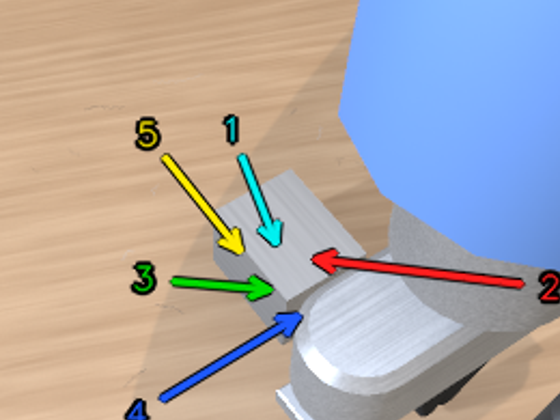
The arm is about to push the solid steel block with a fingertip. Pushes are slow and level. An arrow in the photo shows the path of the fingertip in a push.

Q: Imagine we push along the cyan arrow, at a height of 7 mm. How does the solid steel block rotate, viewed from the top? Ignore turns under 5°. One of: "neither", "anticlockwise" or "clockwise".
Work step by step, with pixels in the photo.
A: The push goes from (242, 157) to (275, 242).
In the photo, it goes mostly down.
The center of mass is at (286, 256). Projected to the push's height, it's at (285, 267).
The push's line passes through the center of mass.
Pushing down, through the center of mass, slides it with almost no turn.
Answer: neither
